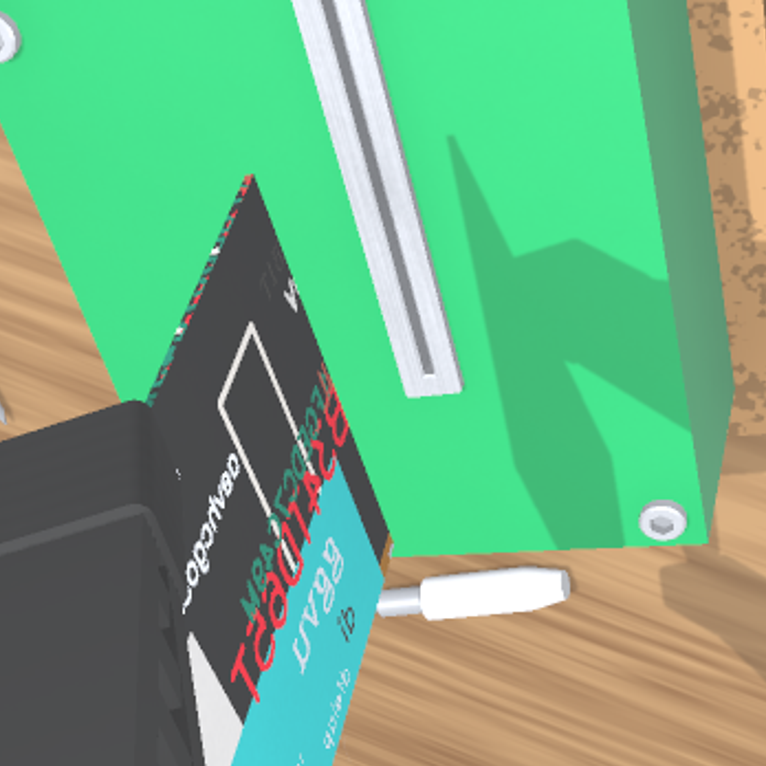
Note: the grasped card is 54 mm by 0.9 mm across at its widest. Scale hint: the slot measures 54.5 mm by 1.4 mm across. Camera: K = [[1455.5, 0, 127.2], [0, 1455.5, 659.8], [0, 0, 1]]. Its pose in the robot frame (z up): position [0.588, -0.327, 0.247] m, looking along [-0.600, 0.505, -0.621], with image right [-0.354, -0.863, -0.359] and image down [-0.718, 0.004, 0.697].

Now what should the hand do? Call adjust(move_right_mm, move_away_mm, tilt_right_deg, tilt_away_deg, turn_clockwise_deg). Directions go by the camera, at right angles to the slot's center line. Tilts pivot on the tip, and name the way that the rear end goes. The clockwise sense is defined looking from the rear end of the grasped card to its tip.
adjust(-3.7, 2.8, -5, -5, -1)
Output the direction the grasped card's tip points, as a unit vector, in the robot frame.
[0.12, 0.01, -0.99]
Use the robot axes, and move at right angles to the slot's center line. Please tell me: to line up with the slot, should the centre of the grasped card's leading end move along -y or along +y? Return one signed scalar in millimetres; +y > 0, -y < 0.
4.7
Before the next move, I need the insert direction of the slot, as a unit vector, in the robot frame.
[0.00, 0.00, -1.00]
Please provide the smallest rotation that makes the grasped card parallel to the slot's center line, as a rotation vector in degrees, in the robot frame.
[0, 7, 0]
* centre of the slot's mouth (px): [381, 202]
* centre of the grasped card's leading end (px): [328, 379]
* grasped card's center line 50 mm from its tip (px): [204, 739]
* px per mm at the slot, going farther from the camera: 6.9
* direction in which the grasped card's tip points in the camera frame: [0.31, -0.78, 0.55]
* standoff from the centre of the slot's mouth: 41.1 mm
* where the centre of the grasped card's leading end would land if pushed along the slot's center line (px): [415, 196]
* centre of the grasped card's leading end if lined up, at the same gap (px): [290, 383]
